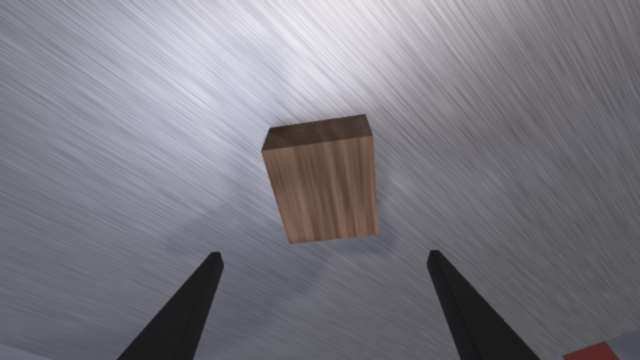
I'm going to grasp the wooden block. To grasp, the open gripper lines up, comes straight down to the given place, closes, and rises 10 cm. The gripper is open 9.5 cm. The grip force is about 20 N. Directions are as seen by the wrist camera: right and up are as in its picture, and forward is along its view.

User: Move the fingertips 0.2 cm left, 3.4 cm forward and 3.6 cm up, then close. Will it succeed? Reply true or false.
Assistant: true

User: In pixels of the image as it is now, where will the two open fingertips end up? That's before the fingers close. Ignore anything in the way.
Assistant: (238, 180) and (402, 178)

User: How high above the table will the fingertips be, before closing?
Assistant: 2.6 cm
